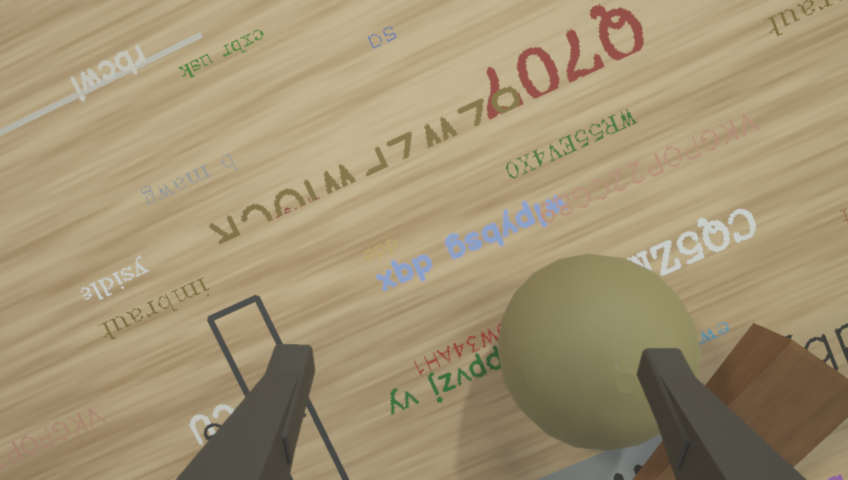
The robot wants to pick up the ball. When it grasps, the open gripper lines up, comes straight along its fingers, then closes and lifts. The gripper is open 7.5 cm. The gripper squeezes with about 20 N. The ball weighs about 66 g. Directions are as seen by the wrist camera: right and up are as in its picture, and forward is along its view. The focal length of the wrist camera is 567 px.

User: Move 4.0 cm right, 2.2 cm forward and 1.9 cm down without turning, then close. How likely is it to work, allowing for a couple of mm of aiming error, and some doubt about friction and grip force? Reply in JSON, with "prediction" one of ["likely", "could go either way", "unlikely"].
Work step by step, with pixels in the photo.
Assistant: Open fingertips: [477, 411] and [756, 414]
Their height above the table: 5.5 cm
Way in: clear.
The fingers overlap it by 0.3 cm from their tips.
They meet a corner or a slope.
That's too steep for friction to hold.
Answer: {"prediction": "unlikely"}

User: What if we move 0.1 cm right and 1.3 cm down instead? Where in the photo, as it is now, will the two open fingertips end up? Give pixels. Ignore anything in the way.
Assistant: [319, 413] and [643, 417]

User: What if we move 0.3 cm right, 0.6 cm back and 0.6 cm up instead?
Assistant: [321, 336] and [662, 339]

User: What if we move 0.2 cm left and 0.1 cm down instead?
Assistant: [304, 363] and [628, 367]

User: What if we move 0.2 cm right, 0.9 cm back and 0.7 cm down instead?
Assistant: [314, 400] and [663, 404]

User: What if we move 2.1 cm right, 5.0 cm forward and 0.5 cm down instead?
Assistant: [408, 342] and [643, 344]

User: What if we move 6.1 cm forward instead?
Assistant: [348, 320] and [570, 323]

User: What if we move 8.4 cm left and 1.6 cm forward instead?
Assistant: [5, 345] and [292, 348]
